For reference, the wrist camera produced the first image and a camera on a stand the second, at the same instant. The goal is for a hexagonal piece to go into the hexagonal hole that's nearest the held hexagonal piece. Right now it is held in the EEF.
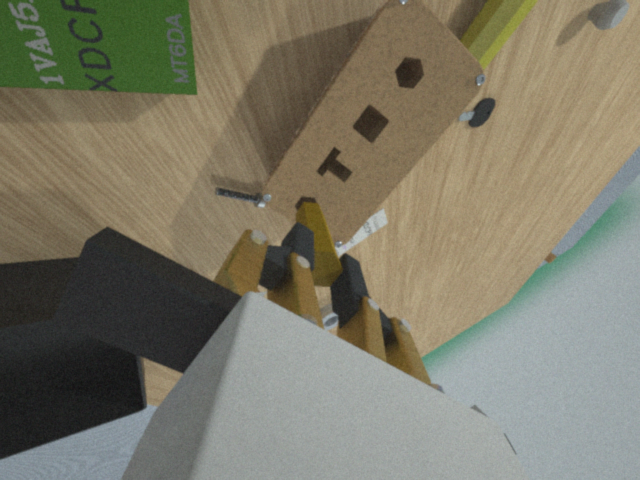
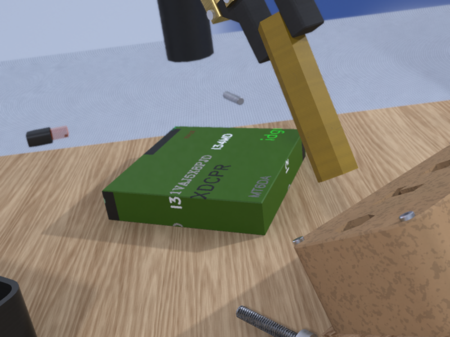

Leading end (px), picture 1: (309, 214)
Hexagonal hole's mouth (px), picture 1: (307, 207)
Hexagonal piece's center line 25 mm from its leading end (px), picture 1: (312, 229)
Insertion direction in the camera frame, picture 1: [-0.03, -0.46, 0.89]
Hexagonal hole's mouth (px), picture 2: (354, 223)
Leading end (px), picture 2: (337, 175)
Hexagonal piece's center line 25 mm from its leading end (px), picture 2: (315, 118)
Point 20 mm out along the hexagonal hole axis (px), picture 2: (332, 178)
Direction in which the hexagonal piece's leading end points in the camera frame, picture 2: [0.35, 0.93, -0.06]
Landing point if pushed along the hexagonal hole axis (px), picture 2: (359, 219)
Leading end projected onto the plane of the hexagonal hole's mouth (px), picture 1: (310, 203)

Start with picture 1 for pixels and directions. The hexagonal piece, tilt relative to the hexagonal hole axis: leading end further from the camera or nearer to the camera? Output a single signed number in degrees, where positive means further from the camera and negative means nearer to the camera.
4

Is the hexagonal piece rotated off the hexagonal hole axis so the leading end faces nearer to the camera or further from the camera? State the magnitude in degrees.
Further, 4°

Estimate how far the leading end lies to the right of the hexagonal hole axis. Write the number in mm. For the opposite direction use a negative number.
1.9

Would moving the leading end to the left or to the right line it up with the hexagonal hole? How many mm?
Left, 1.9 mm

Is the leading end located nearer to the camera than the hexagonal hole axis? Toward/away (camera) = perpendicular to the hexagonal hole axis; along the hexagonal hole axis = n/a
Yes

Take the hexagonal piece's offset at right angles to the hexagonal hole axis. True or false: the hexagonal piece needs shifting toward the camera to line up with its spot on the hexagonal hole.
False

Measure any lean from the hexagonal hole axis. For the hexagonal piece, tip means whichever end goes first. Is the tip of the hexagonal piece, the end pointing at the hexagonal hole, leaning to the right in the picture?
No

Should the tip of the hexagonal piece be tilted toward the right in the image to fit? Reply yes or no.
yes

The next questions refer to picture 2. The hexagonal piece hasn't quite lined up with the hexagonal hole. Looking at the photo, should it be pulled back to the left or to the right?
It should be pulled back to the left.

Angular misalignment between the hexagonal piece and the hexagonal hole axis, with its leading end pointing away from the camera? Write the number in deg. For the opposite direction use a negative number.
-3
